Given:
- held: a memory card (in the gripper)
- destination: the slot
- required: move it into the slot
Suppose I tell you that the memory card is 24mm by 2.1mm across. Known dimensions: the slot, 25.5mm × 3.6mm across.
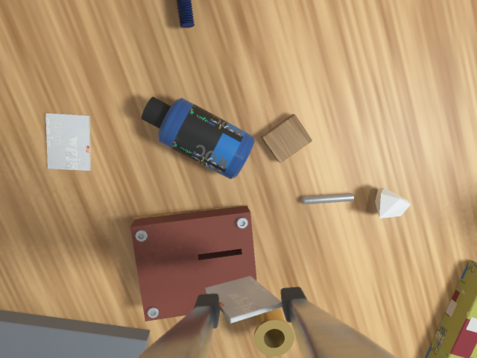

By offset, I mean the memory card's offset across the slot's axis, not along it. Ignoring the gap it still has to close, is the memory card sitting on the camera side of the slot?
No

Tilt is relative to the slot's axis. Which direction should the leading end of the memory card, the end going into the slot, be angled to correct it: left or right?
right

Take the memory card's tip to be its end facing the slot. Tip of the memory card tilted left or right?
Left

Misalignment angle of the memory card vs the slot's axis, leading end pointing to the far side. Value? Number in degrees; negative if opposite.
0
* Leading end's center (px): [228, 283]
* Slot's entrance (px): [220, 254]
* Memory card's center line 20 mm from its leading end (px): [245, 300]
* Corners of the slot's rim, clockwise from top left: [197, 254], [241, 248], [242, 254], [198, 260]
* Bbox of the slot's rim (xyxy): [197, 248, 242, 260]
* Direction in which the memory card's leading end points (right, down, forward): [-0.40, -0.11, 0.91]
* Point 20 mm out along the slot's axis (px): [222, 268]
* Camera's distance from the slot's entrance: 21.1 cm
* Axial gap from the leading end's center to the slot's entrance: 31.7 mm
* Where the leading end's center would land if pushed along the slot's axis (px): [223, 258]
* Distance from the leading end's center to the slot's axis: 3.3 mm
